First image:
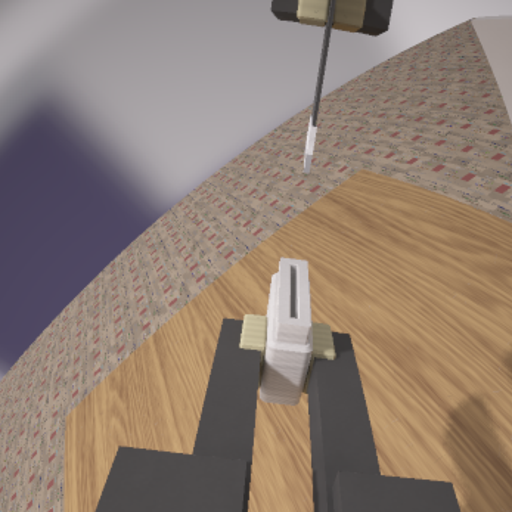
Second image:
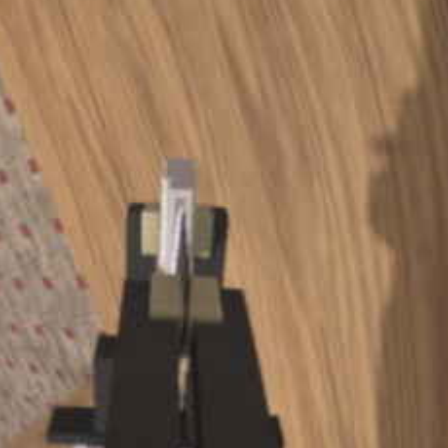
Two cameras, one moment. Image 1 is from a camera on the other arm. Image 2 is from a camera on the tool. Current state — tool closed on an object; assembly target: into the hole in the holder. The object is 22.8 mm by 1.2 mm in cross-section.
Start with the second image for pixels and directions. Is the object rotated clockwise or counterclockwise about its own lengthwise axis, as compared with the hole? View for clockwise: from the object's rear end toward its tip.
clockwise
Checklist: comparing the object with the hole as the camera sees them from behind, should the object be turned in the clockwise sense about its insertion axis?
No
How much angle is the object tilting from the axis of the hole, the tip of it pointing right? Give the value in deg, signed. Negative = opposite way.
-1
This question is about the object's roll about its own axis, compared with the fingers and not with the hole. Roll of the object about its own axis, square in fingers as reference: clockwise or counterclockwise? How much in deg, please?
0°
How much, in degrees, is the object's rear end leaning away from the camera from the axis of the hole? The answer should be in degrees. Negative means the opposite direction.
-3
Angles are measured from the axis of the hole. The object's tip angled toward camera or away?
away
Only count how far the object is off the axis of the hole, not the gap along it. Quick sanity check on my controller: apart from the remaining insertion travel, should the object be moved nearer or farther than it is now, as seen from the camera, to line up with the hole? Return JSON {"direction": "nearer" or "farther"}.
{"direction": "farther"}
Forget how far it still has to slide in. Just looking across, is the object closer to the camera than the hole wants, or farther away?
closer
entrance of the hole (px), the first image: [294, 288]
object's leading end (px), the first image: [306, 161]
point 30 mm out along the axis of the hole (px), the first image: [315, 166]
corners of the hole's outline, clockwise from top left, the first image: [290, 263], [297, 264], [298, 317], [290, 316]
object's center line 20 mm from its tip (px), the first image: [320, 77]
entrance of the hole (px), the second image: [177, 233]
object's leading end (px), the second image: [177, 240]
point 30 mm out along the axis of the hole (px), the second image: [178, 287]
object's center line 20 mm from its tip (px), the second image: [179, 278]
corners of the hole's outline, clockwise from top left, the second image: [177, 198], [182, 198], [178, 267], [173, 267]
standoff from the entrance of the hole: 27.4 mm
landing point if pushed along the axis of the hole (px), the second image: [176, 197]
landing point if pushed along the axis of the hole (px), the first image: [290, 263]
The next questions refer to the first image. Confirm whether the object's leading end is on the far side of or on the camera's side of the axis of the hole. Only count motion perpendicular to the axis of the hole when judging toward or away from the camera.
far side
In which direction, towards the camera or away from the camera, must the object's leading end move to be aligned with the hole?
towards
